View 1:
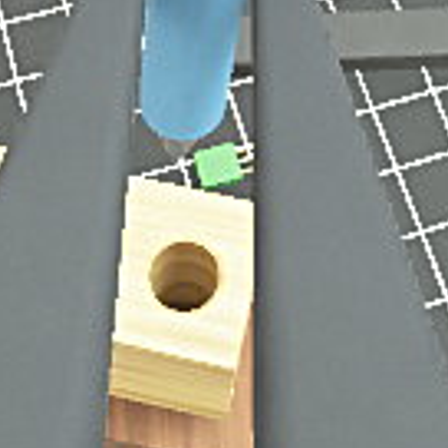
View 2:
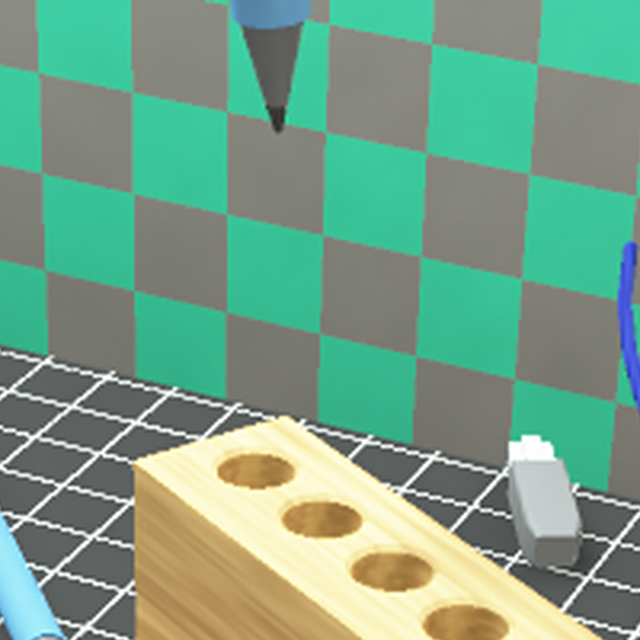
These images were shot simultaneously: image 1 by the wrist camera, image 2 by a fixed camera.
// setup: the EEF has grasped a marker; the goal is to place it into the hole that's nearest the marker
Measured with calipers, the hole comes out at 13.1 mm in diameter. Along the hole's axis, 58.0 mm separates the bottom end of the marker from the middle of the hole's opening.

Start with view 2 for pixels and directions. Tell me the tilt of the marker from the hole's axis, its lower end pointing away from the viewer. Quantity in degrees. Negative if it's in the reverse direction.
1

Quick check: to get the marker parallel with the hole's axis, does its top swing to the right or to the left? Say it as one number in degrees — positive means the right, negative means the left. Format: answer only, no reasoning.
4

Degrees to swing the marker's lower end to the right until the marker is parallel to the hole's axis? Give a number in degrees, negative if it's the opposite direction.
-4

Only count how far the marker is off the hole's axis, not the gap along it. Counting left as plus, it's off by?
-2.6 mm

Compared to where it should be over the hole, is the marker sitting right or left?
right
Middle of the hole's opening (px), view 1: [184, 274]
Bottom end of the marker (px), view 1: [175, 159]
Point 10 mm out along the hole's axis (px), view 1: [185, 256]
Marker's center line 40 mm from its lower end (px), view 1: [192, 20]
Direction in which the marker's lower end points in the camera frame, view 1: [-0.11, 0.60, 0.79]
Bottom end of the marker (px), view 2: [278, 131]
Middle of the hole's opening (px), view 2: [256, 467]
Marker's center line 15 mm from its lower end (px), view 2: [272, 36]
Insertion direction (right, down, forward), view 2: [-0.02, 0.80, 0.60]
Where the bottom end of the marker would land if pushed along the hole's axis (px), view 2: [272, 468]
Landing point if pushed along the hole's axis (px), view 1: [172, 282]

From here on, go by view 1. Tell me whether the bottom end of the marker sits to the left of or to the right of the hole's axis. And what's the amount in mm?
Left, 2.1 mm

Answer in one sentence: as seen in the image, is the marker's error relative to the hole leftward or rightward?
Its error is leftward.
